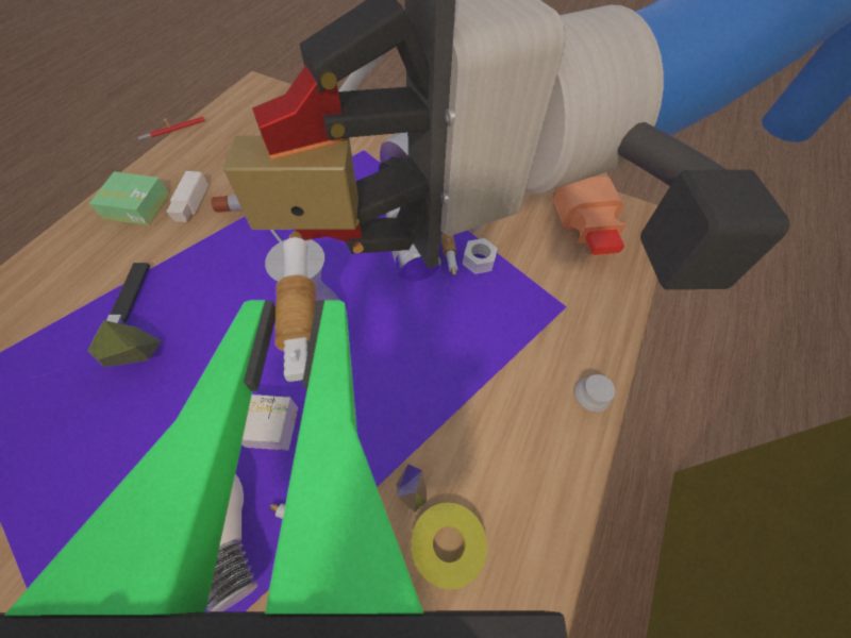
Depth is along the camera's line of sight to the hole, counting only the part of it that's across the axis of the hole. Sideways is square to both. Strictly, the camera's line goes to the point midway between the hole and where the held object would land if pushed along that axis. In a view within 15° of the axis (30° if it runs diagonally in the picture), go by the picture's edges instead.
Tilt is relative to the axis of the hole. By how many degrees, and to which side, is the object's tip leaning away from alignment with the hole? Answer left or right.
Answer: 8 degrees, left
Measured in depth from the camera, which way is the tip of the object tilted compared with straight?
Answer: Away from the camera
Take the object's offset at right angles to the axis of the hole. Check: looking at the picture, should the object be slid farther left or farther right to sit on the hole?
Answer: Farther left
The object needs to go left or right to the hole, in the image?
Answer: Left
